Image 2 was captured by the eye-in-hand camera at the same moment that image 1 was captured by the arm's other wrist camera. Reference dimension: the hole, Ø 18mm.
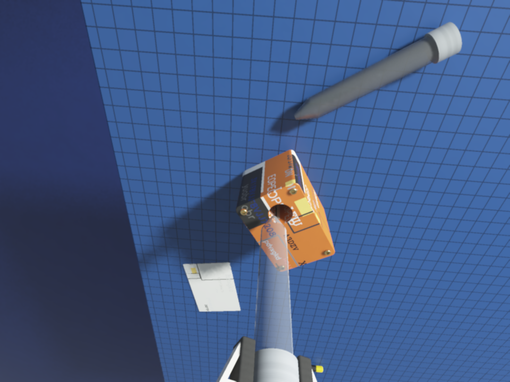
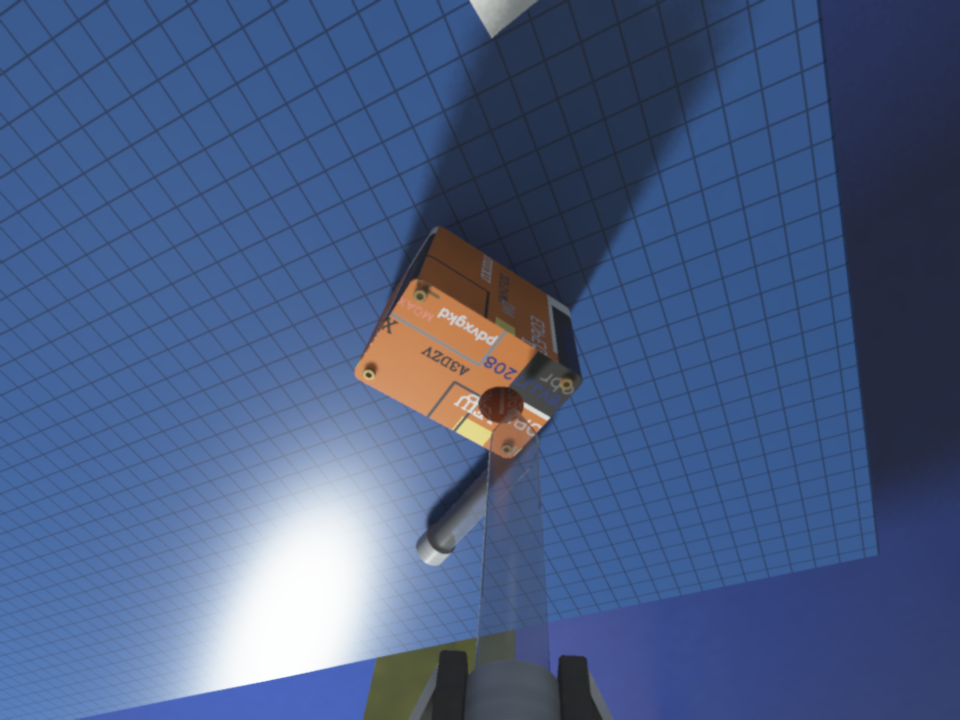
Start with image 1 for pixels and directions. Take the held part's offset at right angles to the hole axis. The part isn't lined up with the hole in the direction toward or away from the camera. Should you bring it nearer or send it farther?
Farther

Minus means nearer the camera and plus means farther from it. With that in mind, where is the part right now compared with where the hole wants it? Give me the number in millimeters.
-1.5 mm

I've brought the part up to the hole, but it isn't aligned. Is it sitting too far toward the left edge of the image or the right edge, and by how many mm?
The left edge, 5.1 mm
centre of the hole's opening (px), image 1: [280, 214]
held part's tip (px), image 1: [273, 218]
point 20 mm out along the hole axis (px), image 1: [281, 231]
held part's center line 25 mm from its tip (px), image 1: [273, 241]
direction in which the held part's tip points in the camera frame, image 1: [0.06, -0.52, 0.85]
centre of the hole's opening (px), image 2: [501, 405]
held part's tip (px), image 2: [514, 413]
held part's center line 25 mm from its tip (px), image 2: [513, 458]
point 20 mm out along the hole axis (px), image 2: [499, 438]
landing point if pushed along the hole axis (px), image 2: [514, 402]
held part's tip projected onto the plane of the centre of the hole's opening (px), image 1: [273, 212]

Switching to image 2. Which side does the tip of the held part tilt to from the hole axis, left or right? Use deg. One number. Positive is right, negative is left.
0.0
